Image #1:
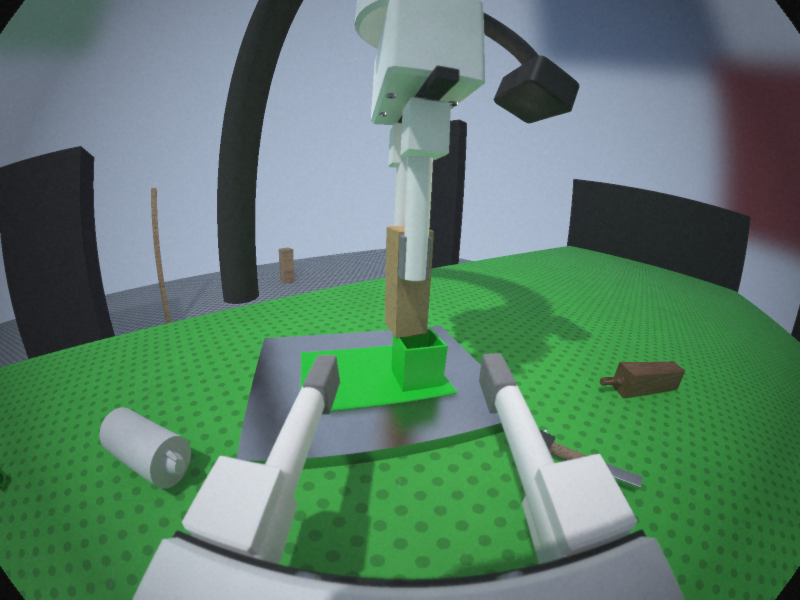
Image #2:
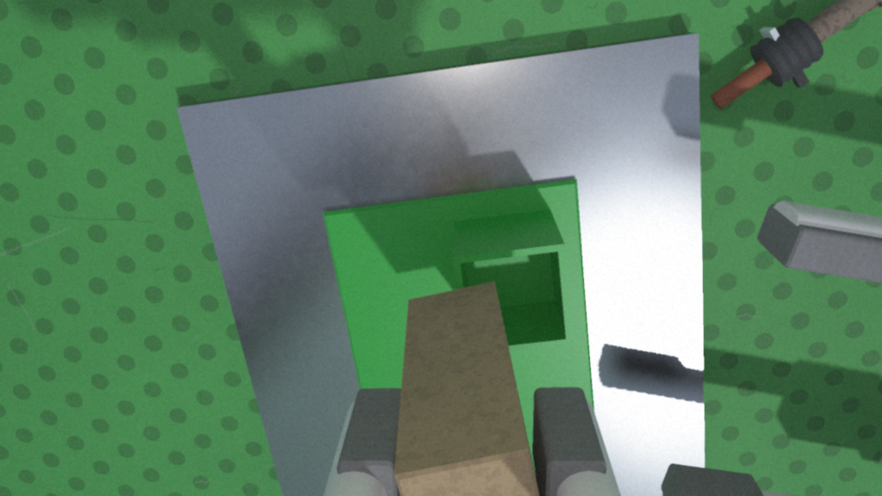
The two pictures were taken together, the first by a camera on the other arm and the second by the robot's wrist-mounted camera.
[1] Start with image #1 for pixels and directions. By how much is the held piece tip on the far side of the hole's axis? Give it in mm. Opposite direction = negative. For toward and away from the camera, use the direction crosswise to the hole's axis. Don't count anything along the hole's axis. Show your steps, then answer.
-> Image #1: leading end at (405, 328), hole at (419, 338)
Image #2: leading end at (460, 327), hole at (514, 302)
Let g be the gap along the axis, d the offset away from image #1's camera, and s the offset to the right in image #1
s ≈ -8.8 mm
In image #1 it looks 5.2 mm out along the axis: 0.9 g + 0.43 d + 0.01 s = 5.2
In image #2 it looks -13.2 mm across the axis (right is positive): -0.92 d + 0.38 s = -13.2
Solving: g = 0.8 mm, d = 10.7 mm
Answer: +10.7

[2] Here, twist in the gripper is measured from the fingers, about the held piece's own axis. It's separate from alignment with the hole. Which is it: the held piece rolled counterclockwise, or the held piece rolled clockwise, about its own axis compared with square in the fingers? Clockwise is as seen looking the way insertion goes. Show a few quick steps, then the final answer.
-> Across its leading end, its midline runs from (390, 331) to (419, 326)
Square in the fingers, that would run from (390, 329) to (420, 328)
So it's rolled about 11° counterclockwise
Answer: Counterclockwise

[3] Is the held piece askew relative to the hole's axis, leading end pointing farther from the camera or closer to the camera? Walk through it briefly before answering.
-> If it were straight, the held piece would be seen about 66° from end-on
It's seen about 63° from end-on
Its rear end leans 66 - 63 = 3° closer to the camera, so its leading end points farther from the camera
Answer: Farther

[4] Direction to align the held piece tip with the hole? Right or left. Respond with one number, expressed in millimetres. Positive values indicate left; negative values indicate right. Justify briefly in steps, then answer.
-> Leading end at (405, 328), hole at (419, 338)
Gap along the axis ≈ 0.8 mm
Pushed straight in, it lands at (405, 330)
Its miss has a component of 14.6 px left
Scale that way ≈ 1.67 px/mm
Offset = 14.6 / 1.67 = 8.7 mm
Answer: -8.7

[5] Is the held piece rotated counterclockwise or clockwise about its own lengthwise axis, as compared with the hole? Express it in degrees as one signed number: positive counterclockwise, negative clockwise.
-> +5

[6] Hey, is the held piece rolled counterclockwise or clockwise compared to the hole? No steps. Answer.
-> Counterclockwise
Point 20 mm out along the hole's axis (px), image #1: (421, 306)
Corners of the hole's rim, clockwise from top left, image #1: (395, 332), (429, 329), (444, 345), (407, 349)
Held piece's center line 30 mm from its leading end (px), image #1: (407, 282)
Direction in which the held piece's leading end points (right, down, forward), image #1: [-0.03, 0.93, 0.36]
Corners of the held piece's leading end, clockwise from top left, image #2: (411, 300), (492, 283), (507, 354), (430, 370)
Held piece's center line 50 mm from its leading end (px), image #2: (471, 467)
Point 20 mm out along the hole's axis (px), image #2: (520, 342)
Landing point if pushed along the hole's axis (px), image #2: (460, 326)
